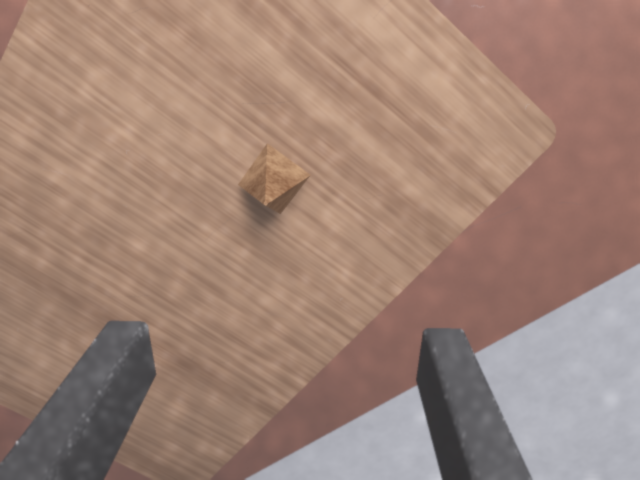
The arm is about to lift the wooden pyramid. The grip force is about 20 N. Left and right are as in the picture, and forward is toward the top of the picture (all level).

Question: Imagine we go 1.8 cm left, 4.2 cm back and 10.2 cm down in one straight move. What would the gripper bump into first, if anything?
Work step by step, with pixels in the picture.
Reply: Path of the gripper's tip: (285, 352) to (270, 292)
Height above the table: 14.4 cm to 4.2 cm
Nothing is in the way.
Answer: Nothing
